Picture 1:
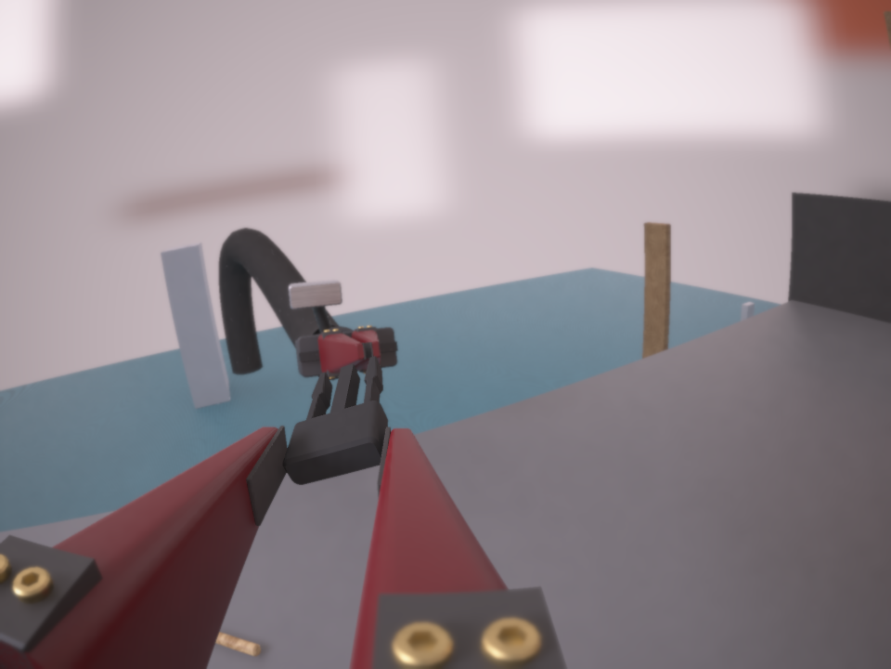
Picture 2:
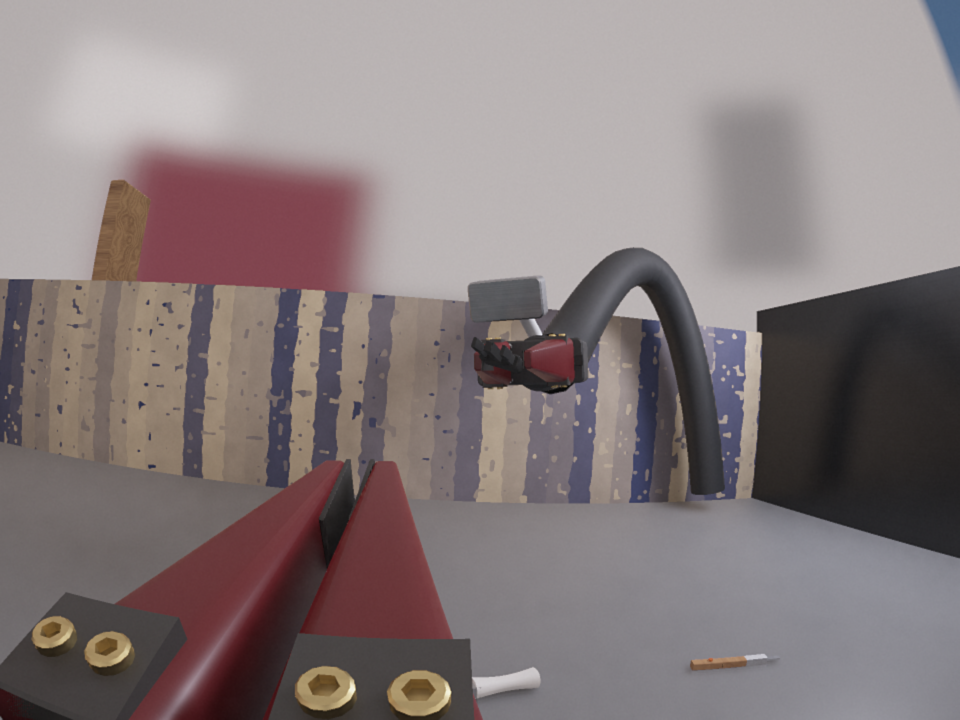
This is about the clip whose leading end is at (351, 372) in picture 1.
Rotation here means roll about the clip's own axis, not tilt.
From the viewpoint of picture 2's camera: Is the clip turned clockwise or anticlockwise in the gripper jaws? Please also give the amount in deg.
18° clockwise
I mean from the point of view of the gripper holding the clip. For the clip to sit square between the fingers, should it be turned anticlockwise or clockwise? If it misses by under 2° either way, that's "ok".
Clockwise
